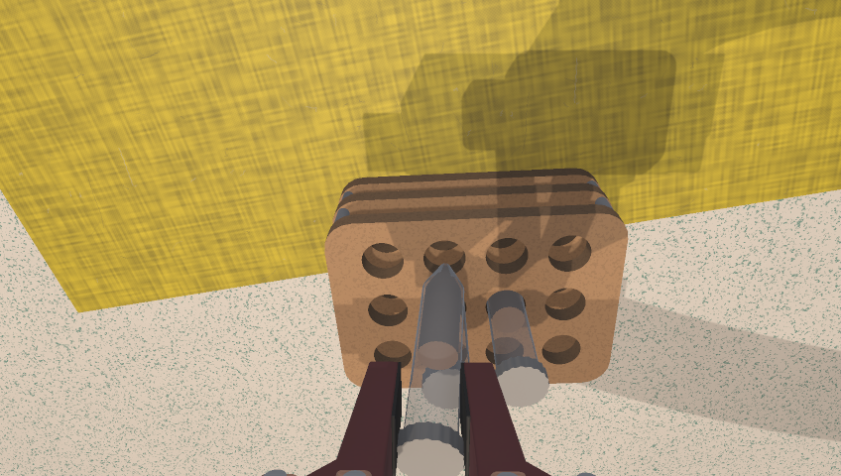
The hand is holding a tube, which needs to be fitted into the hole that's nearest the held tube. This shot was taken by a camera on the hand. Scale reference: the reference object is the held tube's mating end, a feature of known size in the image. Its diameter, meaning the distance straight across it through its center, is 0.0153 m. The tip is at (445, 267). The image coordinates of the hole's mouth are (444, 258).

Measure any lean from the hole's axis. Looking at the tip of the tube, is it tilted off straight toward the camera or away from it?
Toward

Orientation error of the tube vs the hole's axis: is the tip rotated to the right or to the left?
Right

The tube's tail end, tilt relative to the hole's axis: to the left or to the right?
Left

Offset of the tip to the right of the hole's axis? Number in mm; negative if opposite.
+0.2

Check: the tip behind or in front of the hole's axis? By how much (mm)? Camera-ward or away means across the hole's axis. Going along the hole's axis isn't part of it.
0.1 mm in front
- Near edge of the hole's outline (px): (443, 240)
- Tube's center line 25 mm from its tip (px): (441, 312)
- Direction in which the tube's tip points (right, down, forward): [0.09, -0.57, 0.82]
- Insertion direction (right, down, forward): [0.01, -0.49, 0.87]
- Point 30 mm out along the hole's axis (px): (446, 304)

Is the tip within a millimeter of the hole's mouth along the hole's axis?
No
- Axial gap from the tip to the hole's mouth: 6.3 mm
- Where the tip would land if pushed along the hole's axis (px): (444, 258)
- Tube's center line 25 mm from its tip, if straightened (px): (446, 306)
